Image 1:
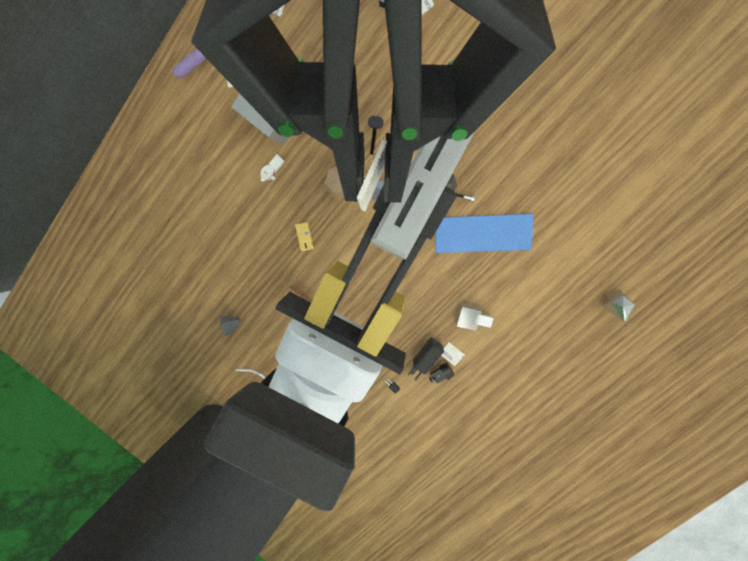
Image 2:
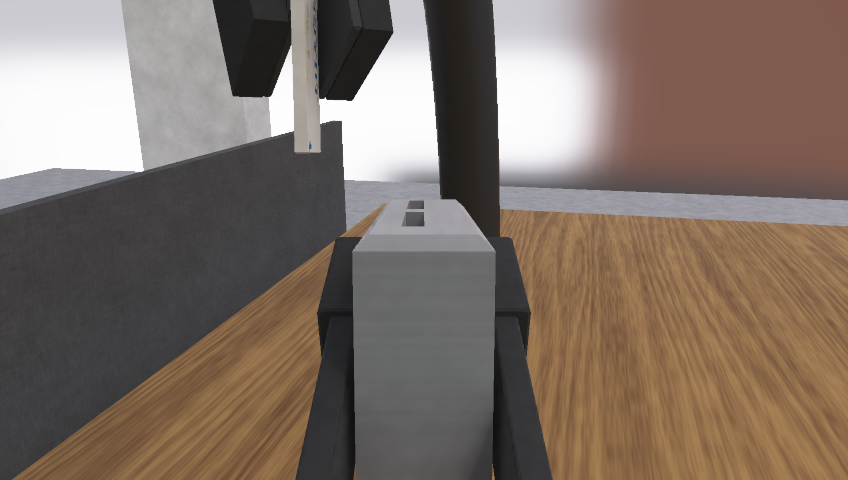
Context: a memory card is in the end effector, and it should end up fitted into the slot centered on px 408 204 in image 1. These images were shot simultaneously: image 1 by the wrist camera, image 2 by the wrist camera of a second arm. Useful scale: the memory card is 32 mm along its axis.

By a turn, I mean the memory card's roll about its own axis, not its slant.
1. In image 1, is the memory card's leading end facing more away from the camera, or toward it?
Away
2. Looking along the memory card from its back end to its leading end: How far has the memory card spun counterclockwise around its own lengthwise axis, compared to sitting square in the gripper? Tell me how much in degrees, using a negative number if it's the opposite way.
-22
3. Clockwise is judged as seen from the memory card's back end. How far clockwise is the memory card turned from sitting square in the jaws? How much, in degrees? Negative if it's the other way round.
22
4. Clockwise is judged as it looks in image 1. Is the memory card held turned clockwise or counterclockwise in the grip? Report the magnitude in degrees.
22 degrees clockwise
